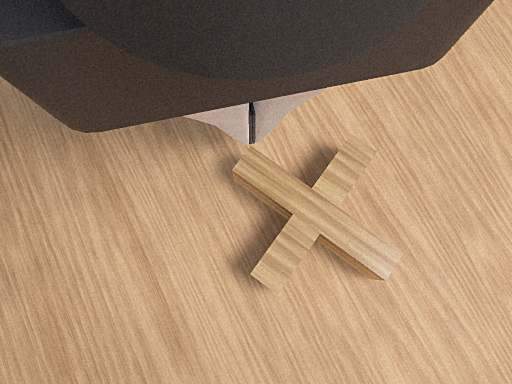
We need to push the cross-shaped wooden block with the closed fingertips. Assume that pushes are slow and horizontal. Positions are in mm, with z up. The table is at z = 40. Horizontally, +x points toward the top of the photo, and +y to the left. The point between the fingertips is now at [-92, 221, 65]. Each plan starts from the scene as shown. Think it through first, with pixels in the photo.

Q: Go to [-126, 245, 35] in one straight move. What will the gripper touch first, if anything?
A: Path of the gripper's tip: [250, 135] to [205, 213]
Height above the table: 25 mm to -5 mm
After 4 mm, a finger hits the cross-shaped wooden block at [248, 150].
Answer: The cross-shaped wooden block

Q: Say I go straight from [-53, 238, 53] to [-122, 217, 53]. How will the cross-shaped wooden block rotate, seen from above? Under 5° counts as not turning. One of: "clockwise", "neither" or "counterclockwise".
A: Center of mass: [311, 214]
Path: [218, 74] to [256, 201]
Looking along the push, its line passes 25 mm right of the center of mass.
Pushing on the right turns it counterclockwise.
Answer: counterclockwise

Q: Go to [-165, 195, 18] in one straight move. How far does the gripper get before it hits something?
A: Path of the gripper's tip: [250, 135] to [295, 287]
Height above the table: 25 mm to -22 mm
After 4 mm, a finger hits the cross-shaped wooden block at [255, 151].
Answer: About 4 mm

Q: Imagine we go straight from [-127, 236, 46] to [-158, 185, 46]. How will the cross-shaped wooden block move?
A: Center of mass: [311, 214]
Path: [220, 214] to [321, 276]
Looking along the push, its line passes 23 mm right of the center of mass.
Pushing on the right turns it counterclockwise.
Answer: It slides, and turns counterclockwise by about 45° (seen from above).

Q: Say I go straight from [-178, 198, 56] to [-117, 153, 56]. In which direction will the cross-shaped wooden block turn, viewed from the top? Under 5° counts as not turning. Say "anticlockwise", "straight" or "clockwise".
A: Center of mass: [311, 214]
Path: [299, 320] to [386, 191]
Looking along the push, its line passes 23 mm right of the center of mass.
Pushing on the right turns it counterclockwise.
Answer: anticlockwise

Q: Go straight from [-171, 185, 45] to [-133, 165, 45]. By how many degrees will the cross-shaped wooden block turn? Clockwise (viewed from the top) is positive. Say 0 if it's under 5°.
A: Center of mass: [311, 214]
Path: [323, 302] to [357, 225]
Looking along the push, its line passes 24 mm right of the center of mass.
Pushing on the right turns it counterclockwise.
Answer: -32
